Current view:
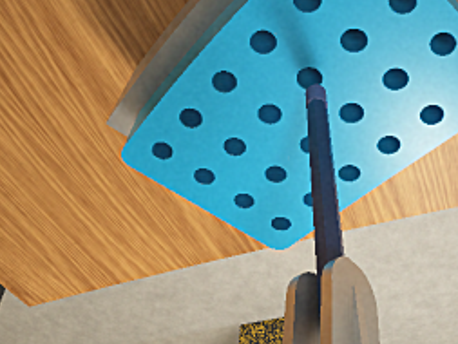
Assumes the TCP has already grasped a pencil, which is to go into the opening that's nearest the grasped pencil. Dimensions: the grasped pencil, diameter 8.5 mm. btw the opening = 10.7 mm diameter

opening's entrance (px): [309, 78]
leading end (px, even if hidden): [315, 92]
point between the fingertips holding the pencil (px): [333, 272]
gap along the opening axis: 5.2 mm
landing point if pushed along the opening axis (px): [315, 85]
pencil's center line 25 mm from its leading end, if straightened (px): [314, 127]

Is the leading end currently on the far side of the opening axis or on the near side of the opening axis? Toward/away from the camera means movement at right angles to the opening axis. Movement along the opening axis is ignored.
far side

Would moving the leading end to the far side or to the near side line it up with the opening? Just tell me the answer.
near side

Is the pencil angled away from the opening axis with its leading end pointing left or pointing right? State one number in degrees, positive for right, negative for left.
-3

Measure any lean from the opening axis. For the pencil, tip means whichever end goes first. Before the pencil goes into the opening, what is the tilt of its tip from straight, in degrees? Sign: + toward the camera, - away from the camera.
-2°

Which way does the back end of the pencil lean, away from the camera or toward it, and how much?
Toward the camera, 2 degrees.
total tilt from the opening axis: 4°
